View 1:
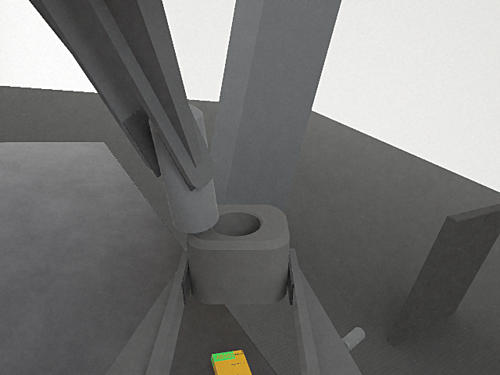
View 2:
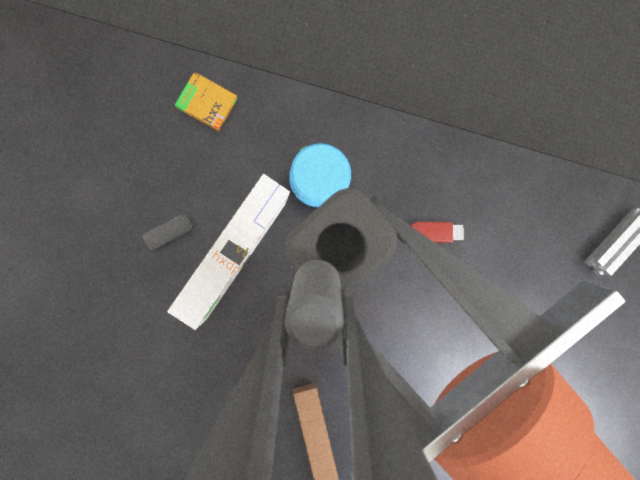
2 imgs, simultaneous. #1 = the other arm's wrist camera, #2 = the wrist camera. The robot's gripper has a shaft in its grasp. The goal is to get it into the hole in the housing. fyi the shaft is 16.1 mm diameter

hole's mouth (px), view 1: (236, 222)
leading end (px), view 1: (196, 224)
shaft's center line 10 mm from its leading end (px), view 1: (192, 200)
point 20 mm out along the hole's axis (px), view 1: (235, 171)
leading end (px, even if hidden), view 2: (317, 280)
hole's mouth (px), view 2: (340, 247)
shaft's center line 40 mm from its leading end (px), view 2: (313, 322)
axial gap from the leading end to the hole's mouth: 0.9 mm
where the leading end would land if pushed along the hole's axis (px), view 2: (317, 279)
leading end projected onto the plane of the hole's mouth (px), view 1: (197, 226)
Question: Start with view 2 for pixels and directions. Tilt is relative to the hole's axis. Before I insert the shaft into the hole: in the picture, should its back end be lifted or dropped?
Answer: Lifted
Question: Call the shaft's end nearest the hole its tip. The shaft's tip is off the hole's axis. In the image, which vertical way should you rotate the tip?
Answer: Down
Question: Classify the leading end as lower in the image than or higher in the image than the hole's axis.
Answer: lower
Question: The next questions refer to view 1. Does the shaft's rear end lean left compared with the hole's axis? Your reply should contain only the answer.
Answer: yes
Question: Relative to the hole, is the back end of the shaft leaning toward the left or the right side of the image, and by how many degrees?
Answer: Toward the left side, 5 degrees
